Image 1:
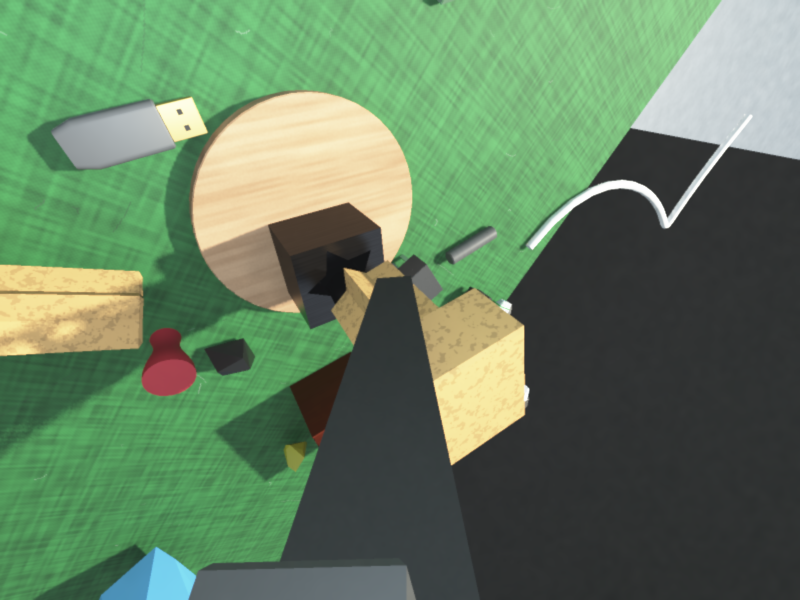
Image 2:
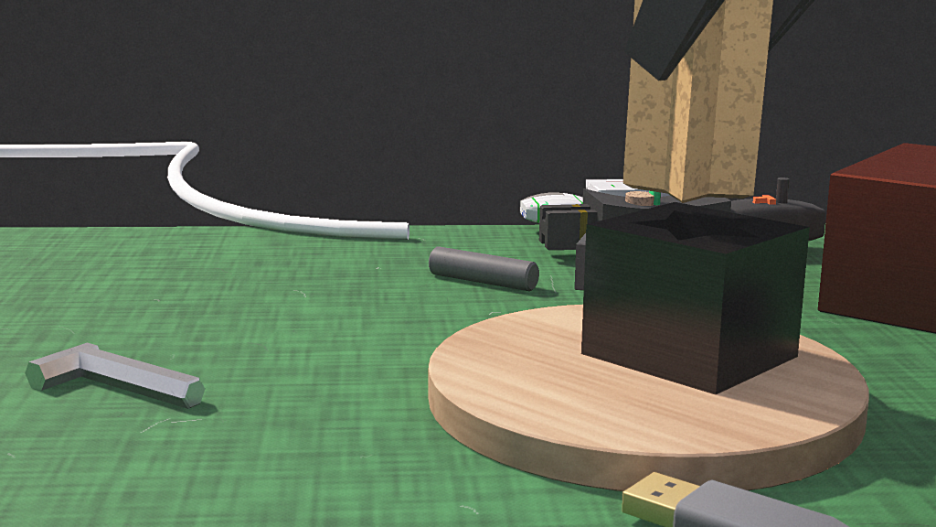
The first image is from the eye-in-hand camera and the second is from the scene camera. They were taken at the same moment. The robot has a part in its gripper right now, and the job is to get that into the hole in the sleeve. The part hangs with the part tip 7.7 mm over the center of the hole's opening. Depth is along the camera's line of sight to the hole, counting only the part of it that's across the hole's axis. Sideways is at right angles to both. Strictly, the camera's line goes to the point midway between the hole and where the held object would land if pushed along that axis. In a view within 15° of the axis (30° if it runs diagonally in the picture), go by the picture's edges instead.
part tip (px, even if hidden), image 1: (364, 290)
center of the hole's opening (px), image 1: (344, 279)
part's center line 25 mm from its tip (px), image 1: (391, 322)
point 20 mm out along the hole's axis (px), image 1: (365, 303)
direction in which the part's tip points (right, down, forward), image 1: [-0.47, -0.49, 0.73]
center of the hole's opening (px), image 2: (698, 225)
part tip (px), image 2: (689, 189)
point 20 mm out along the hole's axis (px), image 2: (703, 143)
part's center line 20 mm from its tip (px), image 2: (695, 108)
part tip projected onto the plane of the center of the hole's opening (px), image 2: (687, 219)
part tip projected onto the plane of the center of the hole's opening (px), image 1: (357, 282)
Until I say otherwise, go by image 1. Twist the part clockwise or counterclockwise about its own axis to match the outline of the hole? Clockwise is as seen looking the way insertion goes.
clockwise
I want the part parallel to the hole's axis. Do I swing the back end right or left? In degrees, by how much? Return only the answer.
1° right
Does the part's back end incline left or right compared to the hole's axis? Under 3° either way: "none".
none
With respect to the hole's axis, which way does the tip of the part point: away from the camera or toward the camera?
away
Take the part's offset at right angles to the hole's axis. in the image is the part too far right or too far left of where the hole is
too far right
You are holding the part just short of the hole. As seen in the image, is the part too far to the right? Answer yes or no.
Yes
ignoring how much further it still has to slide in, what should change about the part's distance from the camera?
make it closer
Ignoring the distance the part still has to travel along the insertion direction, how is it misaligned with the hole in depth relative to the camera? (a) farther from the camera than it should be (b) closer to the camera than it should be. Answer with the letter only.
a
